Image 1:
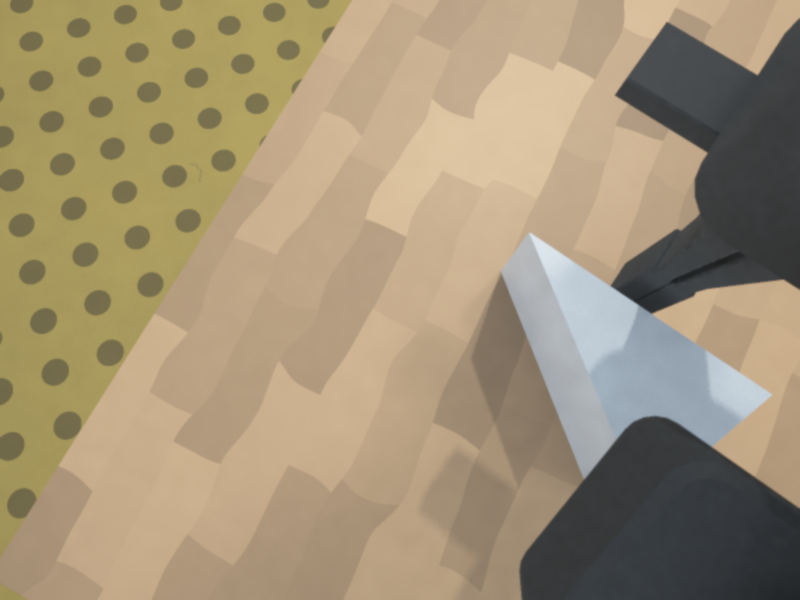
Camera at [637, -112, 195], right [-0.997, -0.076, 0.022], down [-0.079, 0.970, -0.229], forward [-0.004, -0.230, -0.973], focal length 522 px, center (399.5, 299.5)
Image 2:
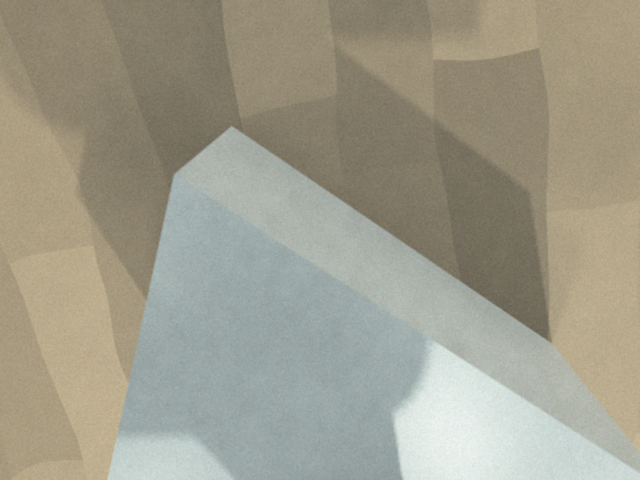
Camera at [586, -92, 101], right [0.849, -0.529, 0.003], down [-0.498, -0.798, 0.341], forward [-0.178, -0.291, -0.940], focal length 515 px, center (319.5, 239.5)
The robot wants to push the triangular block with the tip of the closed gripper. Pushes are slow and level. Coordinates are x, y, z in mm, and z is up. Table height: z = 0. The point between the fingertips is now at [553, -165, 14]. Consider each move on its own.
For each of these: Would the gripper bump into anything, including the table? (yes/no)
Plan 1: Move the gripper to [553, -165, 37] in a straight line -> no
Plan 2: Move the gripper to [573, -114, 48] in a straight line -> yes
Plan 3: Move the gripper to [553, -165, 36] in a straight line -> no
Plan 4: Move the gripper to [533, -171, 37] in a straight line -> no
